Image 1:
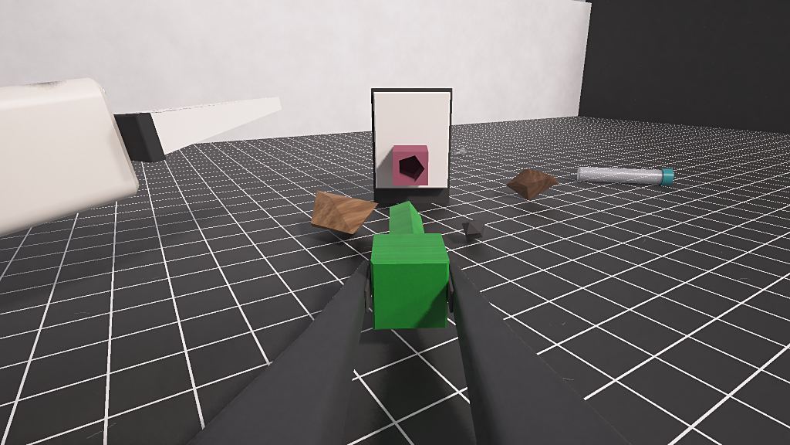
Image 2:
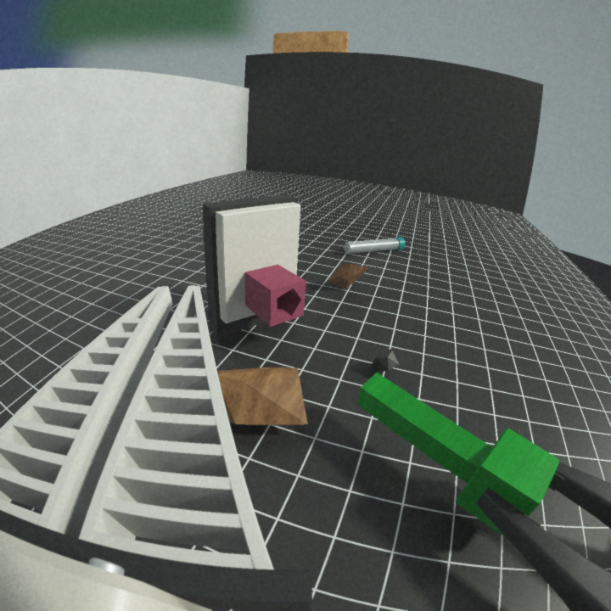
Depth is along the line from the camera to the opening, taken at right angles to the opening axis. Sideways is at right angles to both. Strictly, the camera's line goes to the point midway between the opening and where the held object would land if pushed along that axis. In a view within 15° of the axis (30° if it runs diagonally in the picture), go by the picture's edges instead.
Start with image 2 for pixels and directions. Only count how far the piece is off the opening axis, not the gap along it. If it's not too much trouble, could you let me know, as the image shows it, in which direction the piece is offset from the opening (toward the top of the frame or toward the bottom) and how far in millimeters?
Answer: Toward the bottom of the frame, 12 mm
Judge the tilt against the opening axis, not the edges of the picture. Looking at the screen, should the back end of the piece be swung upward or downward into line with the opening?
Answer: downward
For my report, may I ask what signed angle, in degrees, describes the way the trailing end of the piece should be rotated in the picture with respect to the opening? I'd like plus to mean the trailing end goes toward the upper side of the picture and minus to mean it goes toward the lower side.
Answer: -2°
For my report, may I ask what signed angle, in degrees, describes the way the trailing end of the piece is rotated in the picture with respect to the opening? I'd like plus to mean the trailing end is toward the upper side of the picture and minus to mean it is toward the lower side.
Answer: +2°
